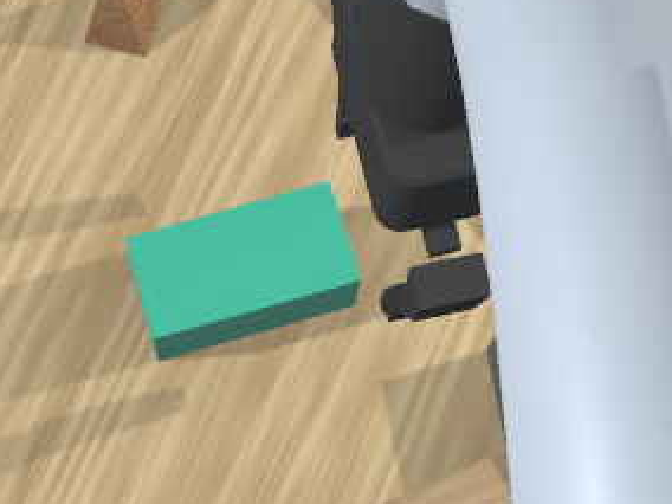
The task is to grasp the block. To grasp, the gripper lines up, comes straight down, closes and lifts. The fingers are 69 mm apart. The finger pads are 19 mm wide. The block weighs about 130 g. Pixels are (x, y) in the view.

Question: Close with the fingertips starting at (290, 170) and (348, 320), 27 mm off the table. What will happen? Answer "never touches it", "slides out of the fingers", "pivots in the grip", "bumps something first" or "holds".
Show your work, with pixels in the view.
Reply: Way in: clear.
The fingers overlap it by 12 mm from their tips.
Width at the pads: 44 mm
Once gripped, the pads press on it head-on.
Weight: about 130 g
Center of mass: (242, 272), 35 mm horizontally from the middle of where it's gripped
The pads can hold that.
Answer: holds
